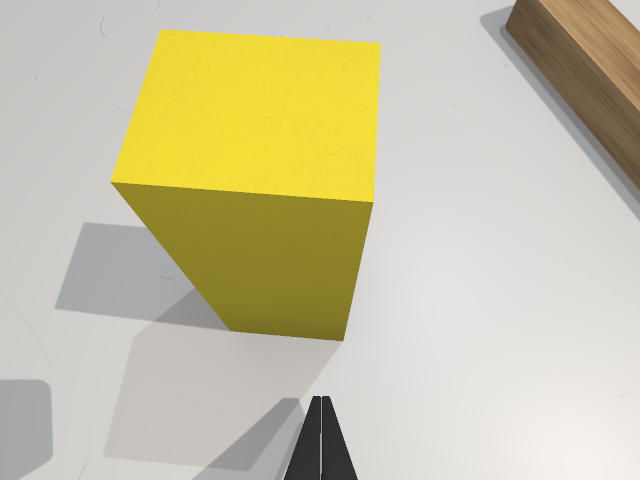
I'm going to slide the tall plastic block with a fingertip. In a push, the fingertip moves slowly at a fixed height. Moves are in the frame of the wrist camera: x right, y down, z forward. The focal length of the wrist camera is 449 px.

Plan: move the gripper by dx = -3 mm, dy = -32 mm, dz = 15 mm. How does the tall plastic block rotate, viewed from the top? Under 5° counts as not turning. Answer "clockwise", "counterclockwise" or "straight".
counterclockwise

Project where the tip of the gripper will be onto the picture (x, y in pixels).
[310, 294]
